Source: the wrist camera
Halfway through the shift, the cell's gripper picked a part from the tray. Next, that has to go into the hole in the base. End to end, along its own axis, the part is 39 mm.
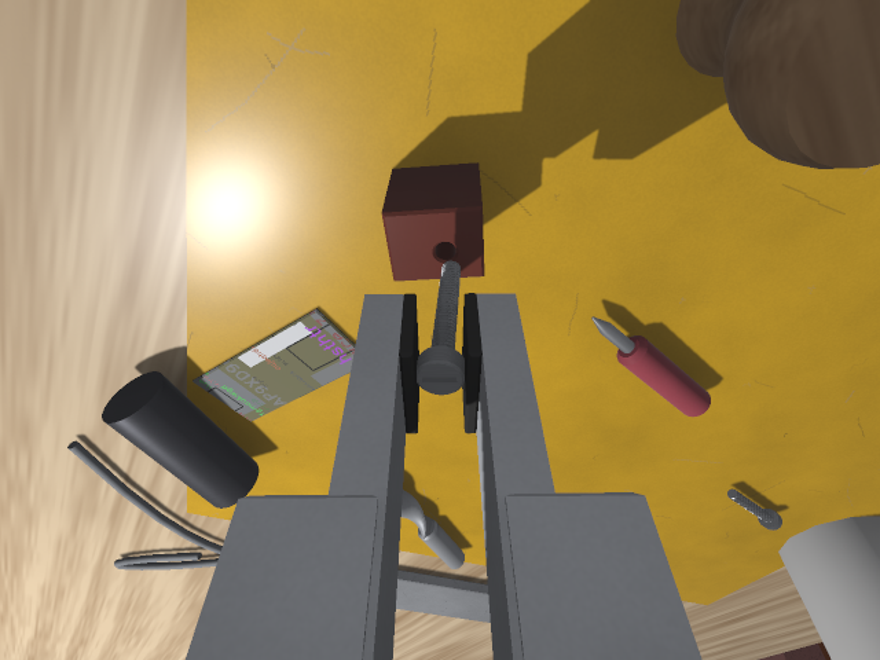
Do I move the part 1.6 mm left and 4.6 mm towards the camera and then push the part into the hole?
No. Swing the part's rear end 2.8 deg right, pivoting on its tip. Then make that move, and slide it straight in.
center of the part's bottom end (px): (451, 268)
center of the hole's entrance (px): (445, 252)
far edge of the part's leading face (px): (451, 276)

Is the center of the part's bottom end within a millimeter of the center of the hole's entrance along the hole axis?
yes
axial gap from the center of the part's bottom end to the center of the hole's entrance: 0.3 mm
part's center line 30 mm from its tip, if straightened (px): (450, 350)
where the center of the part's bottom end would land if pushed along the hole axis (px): (451, 267)
